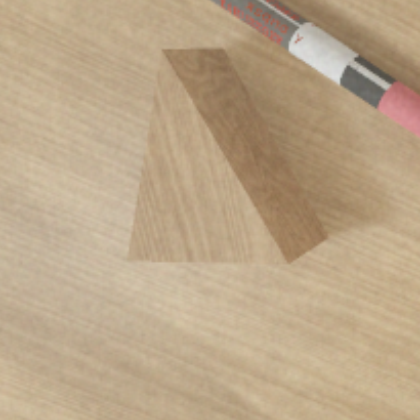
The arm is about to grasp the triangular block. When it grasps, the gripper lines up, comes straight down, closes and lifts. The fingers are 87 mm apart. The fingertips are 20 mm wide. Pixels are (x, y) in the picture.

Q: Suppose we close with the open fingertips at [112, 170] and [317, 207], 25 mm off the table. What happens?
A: It's held firmly, and lifts cleanly.
